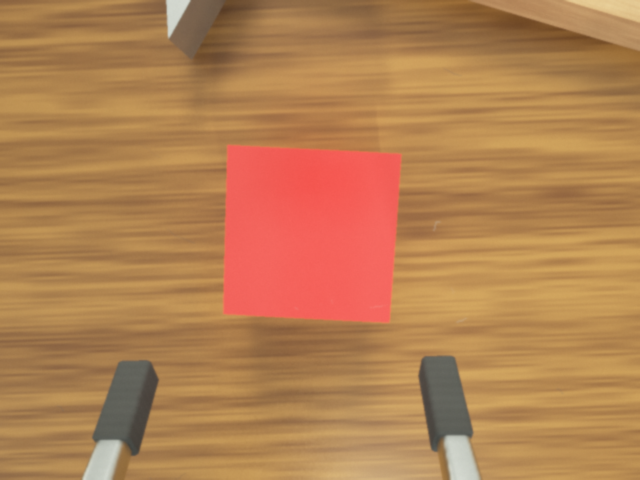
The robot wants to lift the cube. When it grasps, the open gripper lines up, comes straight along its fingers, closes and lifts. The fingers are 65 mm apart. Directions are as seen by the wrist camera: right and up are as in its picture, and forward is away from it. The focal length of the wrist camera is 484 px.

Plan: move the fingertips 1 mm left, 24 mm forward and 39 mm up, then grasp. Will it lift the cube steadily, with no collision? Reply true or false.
true

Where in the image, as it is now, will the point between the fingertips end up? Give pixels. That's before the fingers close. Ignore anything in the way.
(290, 214)

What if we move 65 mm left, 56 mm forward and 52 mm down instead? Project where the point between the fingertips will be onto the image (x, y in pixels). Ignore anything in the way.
(118, 471)

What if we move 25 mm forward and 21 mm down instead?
(292, 417)

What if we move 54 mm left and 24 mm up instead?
(67, 271)
